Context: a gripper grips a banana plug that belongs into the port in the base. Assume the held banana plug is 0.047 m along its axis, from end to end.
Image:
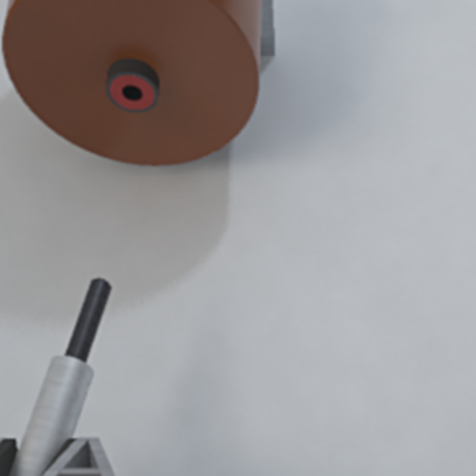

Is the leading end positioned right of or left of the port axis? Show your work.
Leading end at [102, 282], port at [132, 92]
Gap along the axis ≈ 45.3 mm
Pushed straight in, it lands at [122, 94]
Its miss has a component of 9.4 px left
Scale that way ≈ 5.08 px/mm
Offset = 9.4 / 5.08 = 1.9 mm
=> left
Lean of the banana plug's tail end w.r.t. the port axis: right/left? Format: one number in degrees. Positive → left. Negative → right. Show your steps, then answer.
Leading end at [102, 282]
30 mm back along its center line: [51, 427]
If it were straight, that would be at [86, 431]
The difference has a component of 35.1 px left
At about 6.1 px/mm, that's 35.1 / 6.1 = 5.8 mm
Its tail end leans asin(5.8 / 30) = 11° that way, so its leading end points right
=> 11
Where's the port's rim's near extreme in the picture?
[133, 84]
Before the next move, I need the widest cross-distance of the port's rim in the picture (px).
22 px
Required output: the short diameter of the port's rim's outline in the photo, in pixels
16 px
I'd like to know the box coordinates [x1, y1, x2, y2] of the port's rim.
[121, 84, 142, 101]
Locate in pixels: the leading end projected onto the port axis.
[112, 281]
